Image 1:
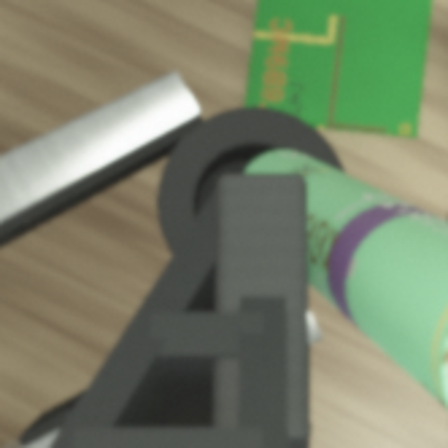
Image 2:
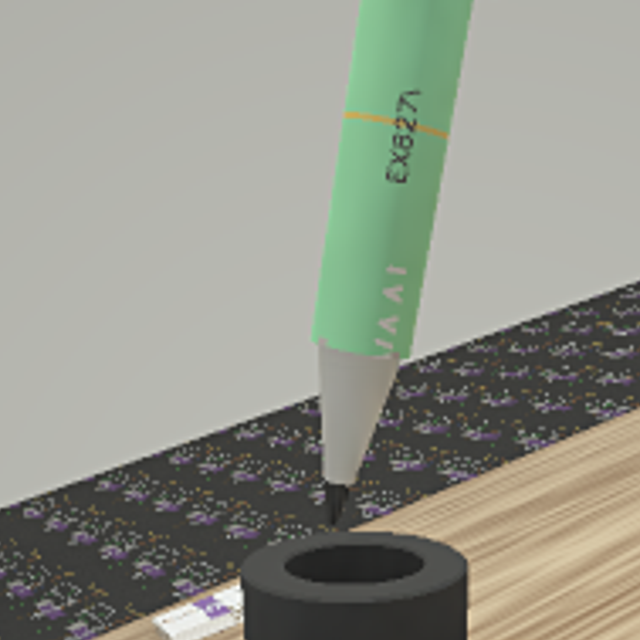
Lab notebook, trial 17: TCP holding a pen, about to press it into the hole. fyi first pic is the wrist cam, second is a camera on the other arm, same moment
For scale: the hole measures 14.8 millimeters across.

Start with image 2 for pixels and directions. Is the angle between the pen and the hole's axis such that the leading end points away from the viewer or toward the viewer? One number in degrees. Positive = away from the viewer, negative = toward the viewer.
-1
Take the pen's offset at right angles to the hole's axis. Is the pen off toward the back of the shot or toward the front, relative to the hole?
Toward the back
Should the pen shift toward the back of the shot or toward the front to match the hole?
Toward the front
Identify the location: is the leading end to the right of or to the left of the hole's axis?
Left
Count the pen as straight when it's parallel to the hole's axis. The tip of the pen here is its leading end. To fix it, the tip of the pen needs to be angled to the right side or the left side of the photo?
It needs to be angled to the right side.
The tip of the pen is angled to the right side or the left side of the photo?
It is angled to the left side.
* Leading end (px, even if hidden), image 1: [256, 178]
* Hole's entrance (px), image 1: [254, 202]
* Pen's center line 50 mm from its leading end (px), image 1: [349, 240]
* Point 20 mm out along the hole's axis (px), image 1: [260, 199]
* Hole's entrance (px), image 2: [354, 561]
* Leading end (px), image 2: [331, 523]
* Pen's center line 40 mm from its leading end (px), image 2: [398, 116]
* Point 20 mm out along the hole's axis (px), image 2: [349, 369]
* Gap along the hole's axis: 4 mm
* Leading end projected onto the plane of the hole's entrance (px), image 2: [333, 557]
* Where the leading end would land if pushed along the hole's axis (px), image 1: [255, 180]
